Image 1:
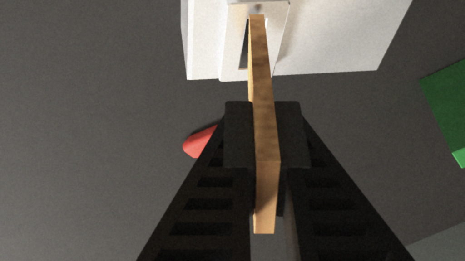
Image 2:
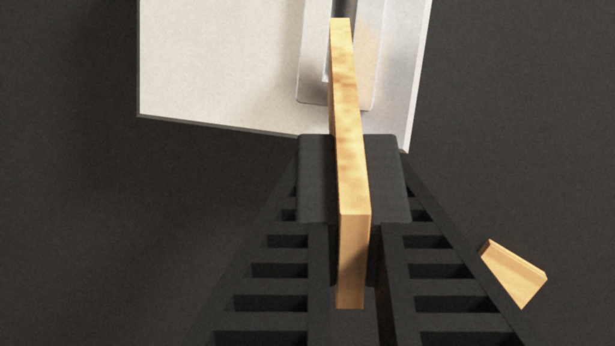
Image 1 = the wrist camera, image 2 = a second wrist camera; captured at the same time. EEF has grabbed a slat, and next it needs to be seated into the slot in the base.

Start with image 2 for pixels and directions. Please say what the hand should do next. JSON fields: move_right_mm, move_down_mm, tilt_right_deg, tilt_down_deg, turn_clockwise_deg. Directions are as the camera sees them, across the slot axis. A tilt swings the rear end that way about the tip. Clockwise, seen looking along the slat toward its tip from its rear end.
{"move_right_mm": 0.1, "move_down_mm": -5.3, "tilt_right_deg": -8, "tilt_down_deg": -19, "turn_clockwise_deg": 4}
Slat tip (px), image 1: (255, 45)
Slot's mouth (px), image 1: (252, 45)
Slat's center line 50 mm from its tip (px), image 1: (262, 139)
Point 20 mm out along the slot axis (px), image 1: (262, 90)
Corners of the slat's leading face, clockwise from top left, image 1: (249, 13), (264, 13), (261, 74), (247, 74)
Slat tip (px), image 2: (338, 59)
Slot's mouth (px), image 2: (341, 35)
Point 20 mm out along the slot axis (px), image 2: (331, 46)
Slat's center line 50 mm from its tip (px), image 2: (346, 184)
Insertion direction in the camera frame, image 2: [0.15, -0.33, 0.93]
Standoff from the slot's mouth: 5.0 mm
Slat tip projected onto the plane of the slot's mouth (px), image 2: (340, 56)
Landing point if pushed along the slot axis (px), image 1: (253, 34)
